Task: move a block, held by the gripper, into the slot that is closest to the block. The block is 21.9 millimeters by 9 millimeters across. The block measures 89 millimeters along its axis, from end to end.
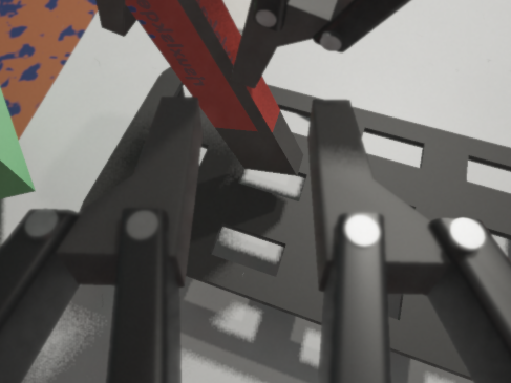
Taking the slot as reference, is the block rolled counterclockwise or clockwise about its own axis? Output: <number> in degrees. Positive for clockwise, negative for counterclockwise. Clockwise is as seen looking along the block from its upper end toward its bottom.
0.2
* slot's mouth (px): (272, 178)
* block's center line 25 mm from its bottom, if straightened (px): (276, 126)
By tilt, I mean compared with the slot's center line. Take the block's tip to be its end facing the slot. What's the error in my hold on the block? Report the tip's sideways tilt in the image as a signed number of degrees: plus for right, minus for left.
19.8°
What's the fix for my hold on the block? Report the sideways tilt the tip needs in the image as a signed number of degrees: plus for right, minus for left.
-19.8°
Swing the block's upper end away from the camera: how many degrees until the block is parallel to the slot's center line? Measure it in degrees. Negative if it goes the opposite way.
-0.5
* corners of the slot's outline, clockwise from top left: (248, 156), (307, 174), (299, 201), (237, 182)
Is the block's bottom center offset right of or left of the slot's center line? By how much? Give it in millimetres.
0.2 mm right
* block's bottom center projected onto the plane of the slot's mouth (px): (273, 178)
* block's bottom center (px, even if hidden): (274, 162)
